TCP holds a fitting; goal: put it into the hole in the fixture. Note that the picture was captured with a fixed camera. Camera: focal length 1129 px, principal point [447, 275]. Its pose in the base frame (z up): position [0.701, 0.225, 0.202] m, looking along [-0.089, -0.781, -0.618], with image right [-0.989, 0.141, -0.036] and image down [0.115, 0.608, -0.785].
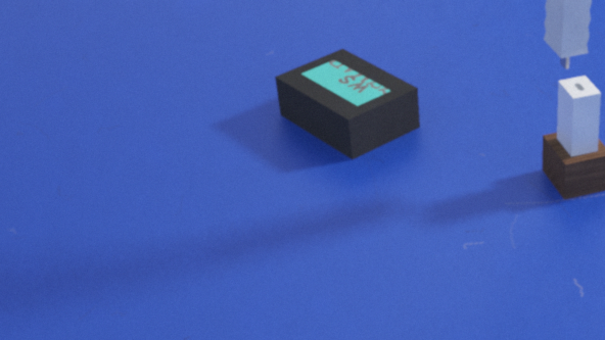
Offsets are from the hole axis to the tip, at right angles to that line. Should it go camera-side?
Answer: Yes.
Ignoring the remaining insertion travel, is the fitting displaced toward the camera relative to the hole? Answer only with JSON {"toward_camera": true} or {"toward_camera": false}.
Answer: {"toward_camera": false}
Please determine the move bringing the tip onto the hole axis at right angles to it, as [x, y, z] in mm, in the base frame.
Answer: [-2.9, 8.2, 0.0]
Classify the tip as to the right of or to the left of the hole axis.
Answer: left
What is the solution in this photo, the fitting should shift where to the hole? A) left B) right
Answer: B
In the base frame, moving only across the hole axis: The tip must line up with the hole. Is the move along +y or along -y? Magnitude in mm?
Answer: +y, 8 mm
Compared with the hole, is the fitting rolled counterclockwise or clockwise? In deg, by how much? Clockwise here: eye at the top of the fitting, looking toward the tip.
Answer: Unclear from this view: probably between 9.0 degrees clockwise and 24.0 degrees counterclockwise. A closer look or another angle would help.
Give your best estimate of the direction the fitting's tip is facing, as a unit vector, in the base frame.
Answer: [0.02, -0.03, -1.00]
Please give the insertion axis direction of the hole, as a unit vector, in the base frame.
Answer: [0.00, 0.00, -1.00]
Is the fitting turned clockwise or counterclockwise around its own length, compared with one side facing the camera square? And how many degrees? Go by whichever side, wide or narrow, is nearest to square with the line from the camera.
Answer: Can't tell exactly from this view: probably between 19.0 degrees counterclockwise and 51.0 degrees counterclockwise. I'd look again from closer, or from another side.
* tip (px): [564, 65]
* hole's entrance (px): [579, 86]
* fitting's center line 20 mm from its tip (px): [568, 5]
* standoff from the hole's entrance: 3 mm
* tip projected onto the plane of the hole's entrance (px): [564, 75]
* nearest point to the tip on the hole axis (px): [579, 77]
